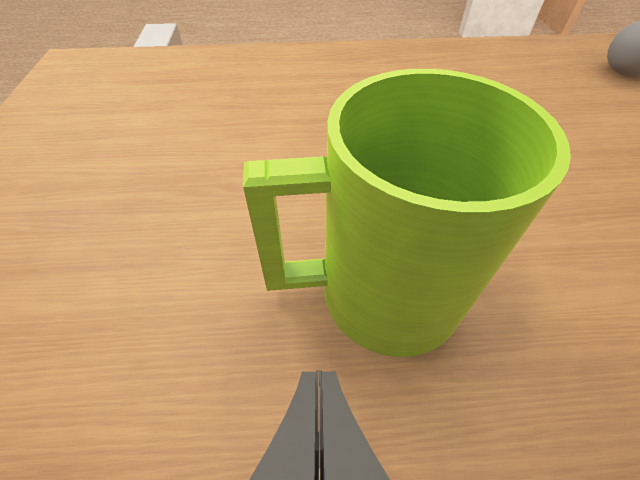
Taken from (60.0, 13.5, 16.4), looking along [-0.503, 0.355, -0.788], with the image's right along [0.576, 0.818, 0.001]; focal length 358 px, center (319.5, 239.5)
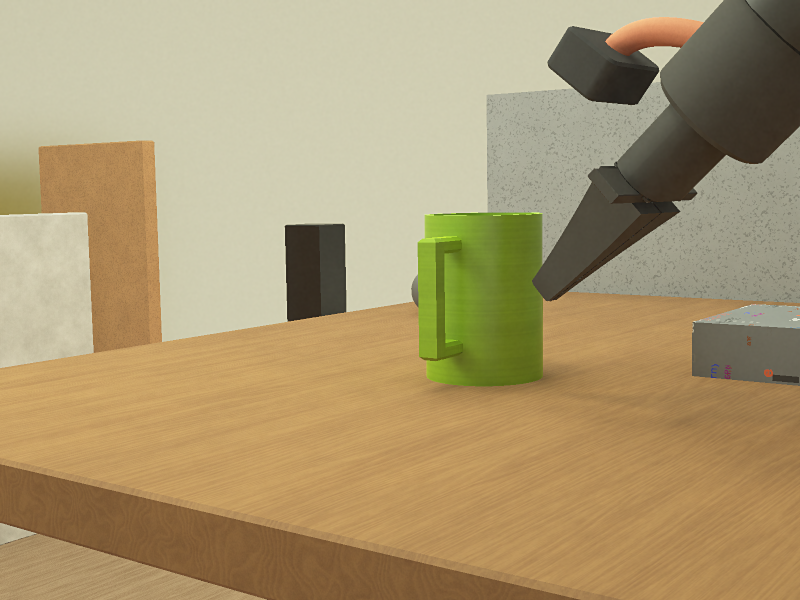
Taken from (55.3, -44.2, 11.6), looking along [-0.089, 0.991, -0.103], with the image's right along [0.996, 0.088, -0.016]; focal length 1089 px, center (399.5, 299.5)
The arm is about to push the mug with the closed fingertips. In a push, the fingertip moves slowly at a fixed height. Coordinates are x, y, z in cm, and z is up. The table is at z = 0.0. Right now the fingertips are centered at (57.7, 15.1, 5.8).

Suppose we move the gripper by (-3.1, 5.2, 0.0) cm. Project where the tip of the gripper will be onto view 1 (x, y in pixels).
(386, 238)

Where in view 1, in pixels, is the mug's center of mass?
(393, 239)

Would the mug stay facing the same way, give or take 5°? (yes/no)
yes

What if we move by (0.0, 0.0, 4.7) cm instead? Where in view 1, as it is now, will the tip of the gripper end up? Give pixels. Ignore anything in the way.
(318, 319)

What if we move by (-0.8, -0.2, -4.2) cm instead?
(304, 409)
